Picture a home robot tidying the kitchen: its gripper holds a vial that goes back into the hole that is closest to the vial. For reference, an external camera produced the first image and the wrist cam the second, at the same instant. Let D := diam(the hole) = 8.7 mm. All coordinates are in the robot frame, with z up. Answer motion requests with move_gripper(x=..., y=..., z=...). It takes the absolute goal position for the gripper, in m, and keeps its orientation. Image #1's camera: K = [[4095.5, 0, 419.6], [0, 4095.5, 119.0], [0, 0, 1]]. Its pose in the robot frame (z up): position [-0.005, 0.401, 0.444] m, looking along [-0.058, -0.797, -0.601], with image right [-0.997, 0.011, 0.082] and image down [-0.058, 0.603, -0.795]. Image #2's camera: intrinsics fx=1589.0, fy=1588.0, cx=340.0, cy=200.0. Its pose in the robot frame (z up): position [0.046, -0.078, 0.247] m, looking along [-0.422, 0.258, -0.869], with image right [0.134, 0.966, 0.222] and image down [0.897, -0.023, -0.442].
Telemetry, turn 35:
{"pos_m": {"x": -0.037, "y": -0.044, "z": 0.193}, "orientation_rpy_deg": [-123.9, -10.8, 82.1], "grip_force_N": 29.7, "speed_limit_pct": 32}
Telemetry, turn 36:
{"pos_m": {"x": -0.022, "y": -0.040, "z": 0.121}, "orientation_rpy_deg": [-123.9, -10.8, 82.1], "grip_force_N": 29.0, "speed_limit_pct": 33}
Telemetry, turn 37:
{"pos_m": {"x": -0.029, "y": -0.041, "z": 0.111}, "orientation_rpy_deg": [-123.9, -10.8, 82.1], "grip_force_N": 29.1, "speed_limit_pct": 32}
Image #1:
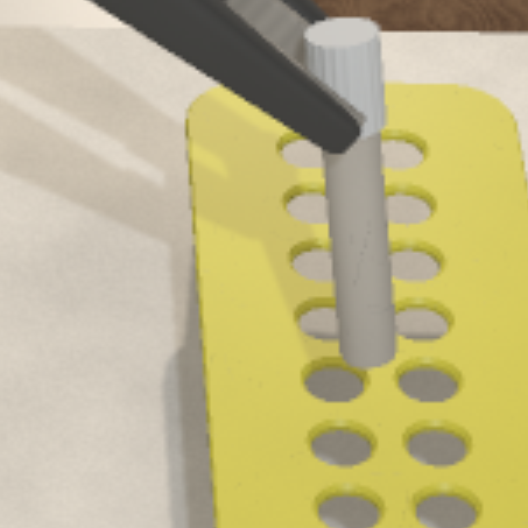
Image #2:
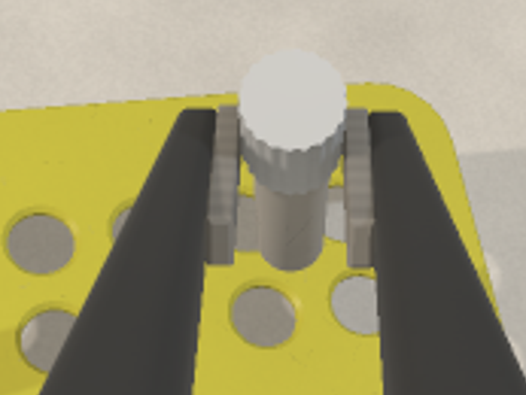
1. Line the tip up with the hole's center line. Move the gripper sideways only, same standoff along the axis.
move_gripper(x=-0.026, y=-0.041, z=0.111)

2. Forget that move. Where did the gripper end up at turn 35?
{"x": -0.037, "y": -0.044, "z": 0.193}

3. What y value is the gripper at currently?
-0.041 m
